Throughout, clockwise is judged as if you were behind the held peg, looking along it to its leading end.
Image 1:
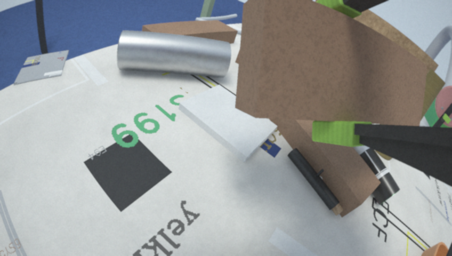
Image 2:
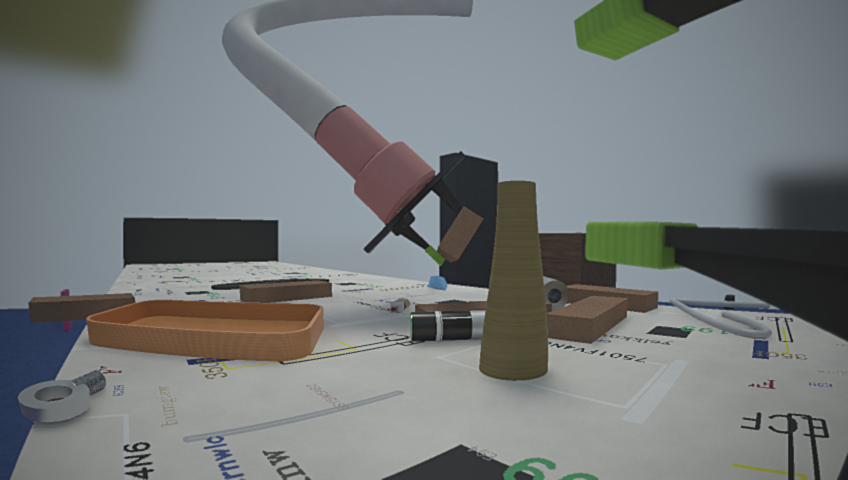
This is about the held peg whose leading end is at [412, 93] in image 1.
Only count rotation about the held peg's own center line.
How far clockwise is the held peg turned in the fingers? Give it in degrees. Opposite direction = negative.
+12
